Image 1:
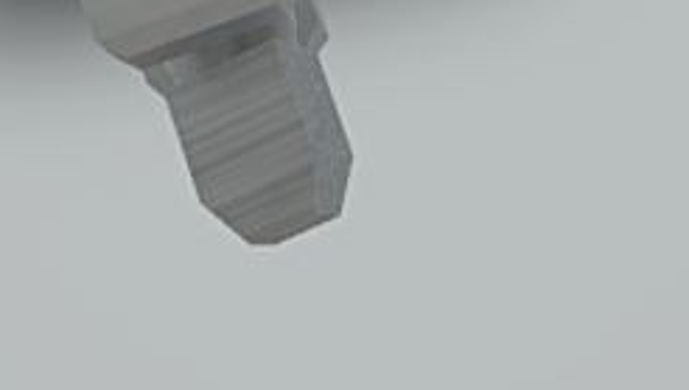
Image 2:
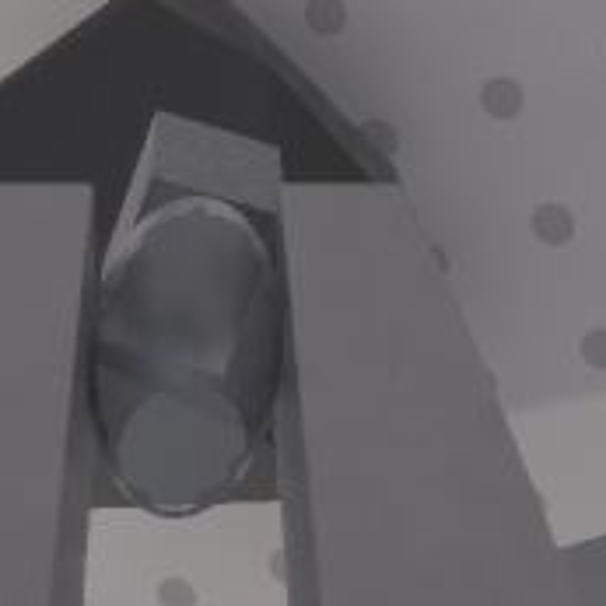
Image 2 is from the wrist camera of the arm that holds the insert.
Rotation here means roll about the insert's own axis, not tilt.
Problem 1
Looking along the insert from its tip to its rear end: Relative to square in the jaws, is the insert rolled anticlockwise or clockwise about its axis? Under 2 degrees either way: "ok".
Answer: anticlockwise
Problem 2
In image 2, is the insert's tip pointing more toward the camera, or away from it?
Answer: away
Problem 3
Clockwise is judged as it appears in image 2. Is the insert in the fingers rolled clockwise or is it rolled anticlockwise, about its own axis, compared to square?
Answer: clockwise
